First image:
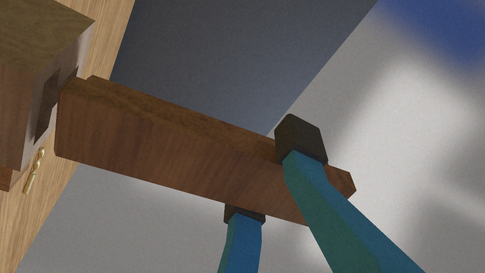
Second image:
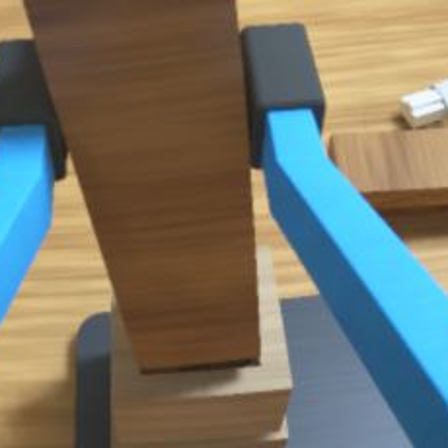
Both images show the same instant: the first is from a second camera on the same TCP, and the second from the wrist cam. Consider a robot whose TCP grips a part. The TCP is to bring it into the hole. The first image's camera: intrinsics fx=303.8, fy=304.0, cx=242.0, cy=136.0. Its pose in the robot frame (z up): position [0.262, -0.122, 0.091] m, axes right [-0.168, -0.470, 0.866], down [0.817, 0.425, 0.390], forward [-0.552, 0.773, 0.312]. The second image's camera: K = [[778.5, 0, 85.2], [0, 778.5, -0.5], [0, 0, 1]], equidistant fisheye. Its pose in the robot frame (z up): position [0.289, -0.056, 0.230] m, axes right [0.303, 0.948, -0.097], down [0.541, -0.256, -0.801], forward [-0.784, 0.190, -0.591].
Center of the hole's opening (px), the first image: [59, 93]
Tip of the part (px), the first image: [72, 101]
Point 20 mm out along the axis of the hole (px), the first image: [116, 116]
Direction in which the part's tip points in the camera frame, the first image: [-0.91, -0.32, -0.26]
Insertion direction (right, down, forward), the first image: [-0.87, -0.39, -0.31]
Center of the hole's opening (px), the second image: [196, 320]
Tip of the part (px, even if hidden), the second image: [197, 315]
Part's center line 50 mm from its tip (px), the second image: [173, 181]
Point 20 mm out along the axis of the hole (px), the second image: [197, 276]
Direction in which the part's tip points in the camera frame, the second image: [0.19, 0.80, 0.57]
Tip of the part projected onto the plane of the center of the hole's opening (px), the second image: [196, 325]
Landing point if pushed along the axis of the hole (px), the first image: [57, 95]
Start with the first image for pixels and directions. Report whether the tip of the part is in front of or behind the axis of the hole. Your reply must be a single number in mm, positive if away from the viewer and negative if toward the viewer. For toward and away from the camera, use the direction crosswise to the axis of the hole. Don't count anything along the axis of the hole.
-1.0
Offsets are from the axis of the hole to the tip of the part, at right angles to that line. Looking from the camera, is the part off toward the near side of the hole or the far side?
Near side
